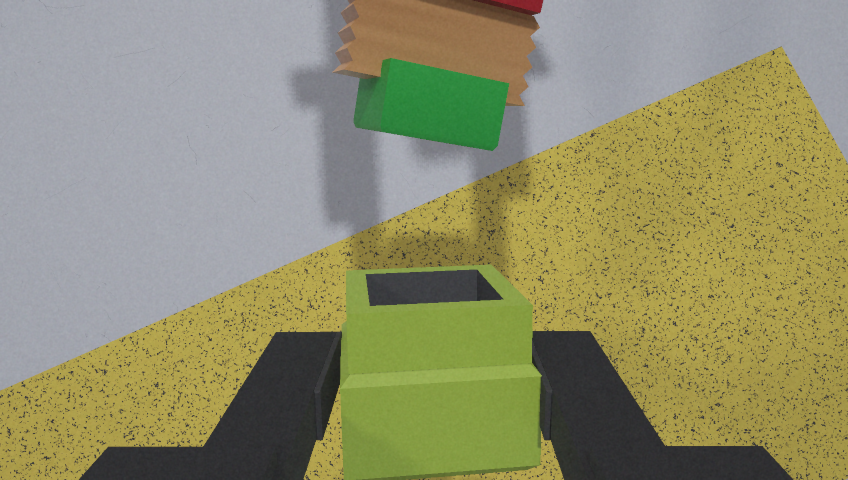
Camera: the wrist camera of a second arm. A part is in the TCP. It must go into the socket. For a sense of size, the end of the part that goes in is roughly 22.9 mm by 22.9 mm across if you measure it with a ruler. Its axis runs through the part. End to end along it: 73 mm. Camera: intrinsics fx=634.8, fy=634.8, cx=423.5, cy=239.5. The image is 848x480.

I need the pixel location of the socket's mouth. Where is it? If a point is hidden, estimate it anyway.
(429,285)
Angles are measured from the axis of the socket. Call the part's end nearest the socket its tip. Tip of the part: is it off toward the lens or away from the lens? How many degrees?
Toward the lens, 1.6°
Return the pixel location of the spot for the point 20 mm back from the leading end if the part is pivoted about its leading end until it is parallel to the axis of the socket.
(419,33)
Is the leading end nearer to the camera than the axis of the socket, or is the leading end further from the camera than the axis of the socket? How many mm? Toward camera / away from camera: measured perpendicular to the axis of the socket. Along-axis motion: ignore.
Further, 6.8 mm
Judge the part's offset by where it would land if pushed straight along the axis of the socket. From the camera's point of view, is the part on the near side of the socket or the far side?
The far side.
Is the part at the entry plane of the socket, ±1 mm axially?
No
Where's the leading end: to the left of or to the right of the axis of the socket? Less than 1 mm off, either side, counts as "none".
Left
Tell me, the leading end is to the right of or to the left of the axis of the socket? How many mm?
Left, 1.2 mm
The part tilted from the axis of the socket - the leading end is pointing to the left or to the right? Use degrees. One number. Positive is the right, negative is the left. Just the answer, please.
-10.5
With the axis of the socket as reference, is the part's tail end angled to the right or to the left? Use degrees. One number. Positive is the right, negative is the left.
+10.5
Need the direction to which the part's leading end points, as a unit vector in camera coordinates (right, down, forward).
[-0.17, 0.97, 0.15]
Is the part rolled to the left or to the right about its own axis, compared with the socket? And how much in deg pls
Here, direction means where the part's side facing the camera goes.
Right, 11.4°
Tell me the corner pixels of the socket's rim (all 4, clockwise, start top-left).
(365,274), (477,269), (504,299), (369,306)
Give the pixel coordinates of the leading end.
(420,138)
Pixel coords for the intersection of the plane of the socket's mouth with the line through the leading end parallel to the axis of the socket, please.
(422,277)
